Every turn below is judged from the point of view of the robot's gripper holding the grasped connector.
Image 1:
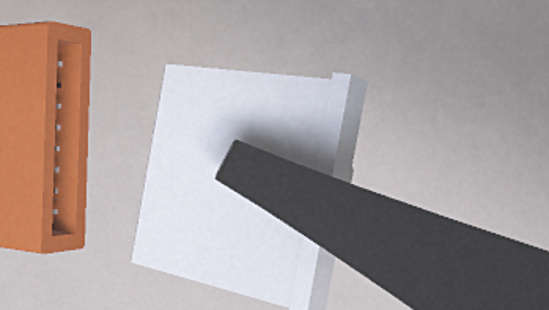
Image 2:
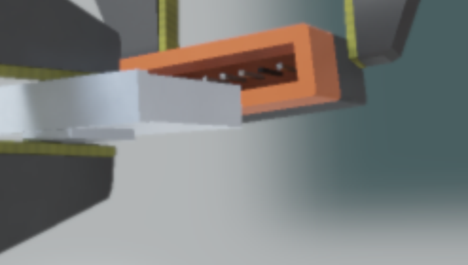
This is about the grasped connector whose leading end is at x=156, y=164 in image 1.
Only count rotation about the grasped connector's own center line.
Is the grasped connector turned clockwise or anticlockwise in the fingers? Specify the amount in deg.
7 degrees anticlockwise
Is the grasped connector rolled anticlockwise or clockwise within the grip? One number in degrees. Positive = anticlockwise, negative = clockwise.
+7
